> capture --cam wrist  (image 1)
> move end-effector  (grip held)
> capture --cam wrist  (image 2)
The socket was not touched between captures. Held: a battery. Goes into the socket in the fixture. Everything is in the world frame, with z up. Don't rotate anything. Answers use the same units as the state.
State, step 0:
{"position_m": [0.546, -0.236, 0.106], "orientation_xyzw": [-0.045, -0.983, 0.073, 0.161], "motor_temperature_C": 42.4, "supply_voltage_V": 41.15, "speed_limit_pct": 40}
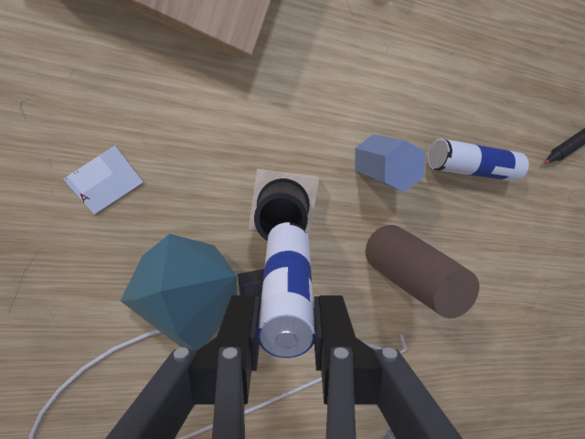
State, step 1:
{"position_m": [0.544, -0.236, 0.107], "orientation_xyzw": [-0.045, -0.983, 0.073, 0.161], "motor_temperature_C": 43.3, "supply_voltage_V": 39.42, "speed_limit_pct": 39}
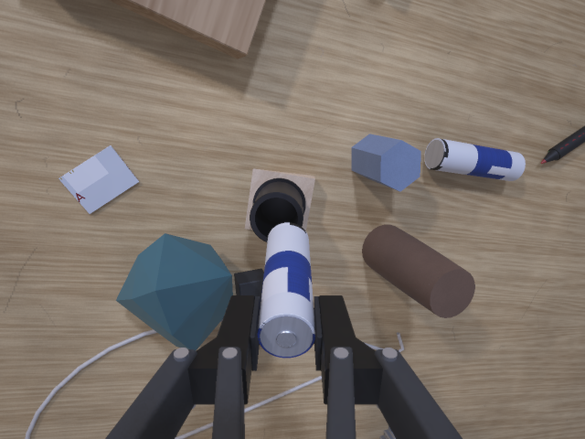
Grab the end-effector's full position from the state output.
[0.544, -0.236, 0.107]
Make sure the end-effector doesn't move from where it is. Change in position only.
[0.000, 0.000, 0.000]
